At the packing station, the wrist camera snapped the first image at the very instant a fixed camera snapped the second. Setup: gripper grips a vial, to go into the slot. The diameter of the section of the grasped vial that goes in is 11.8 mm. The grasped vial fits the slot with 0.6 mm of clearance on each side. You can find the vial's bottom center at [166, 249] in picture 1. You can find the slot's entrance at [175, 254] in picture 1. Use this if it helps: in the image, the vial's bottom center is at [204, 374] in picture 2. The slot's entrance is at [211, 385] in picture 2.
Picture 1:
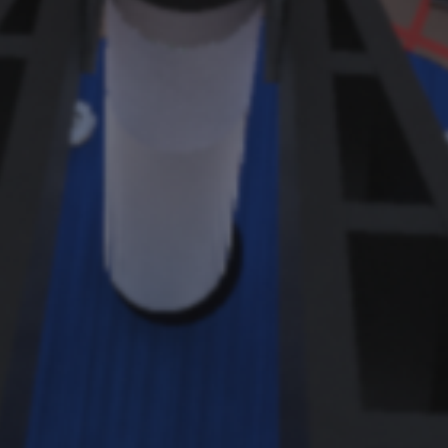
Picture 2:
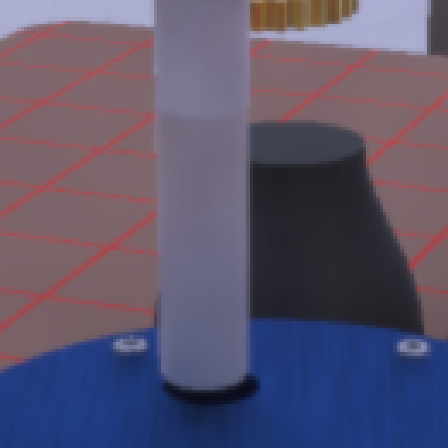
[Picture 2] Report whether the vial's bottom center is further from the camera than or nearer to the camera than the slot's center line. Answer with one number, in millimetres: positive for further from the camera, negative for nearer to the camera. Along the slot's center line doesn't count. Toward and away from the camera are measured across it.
0
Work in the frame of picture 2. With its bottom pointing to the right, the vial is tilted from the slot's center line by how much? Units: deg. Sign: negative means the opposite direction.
0
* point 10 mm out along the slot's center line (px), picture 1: [179, 214]
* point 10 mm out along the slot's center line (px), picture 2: [210, 316]
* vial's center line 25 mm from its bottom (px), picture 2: [202, 195]
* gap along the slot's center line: 2 mm
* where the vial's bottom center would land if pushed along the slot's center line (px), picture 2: [204, 386]
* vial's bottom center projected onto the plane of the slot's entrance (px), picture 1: [166, 255]
